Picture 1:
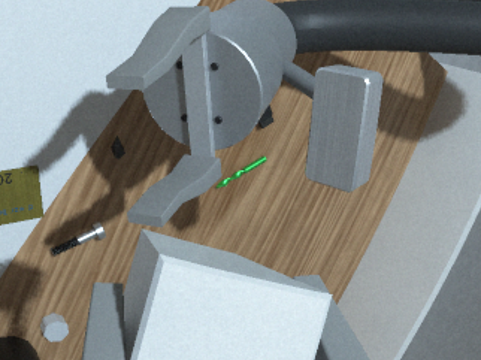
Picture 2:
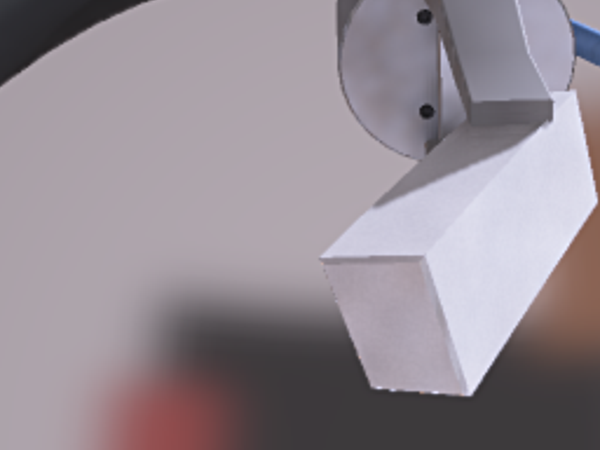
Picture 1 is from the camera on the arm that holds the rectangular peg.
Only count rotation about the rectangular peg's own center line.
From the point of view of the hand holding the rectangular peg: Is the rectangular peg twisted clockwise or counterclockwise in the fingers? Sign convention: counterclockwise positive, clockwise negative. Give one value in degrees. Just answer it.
-16
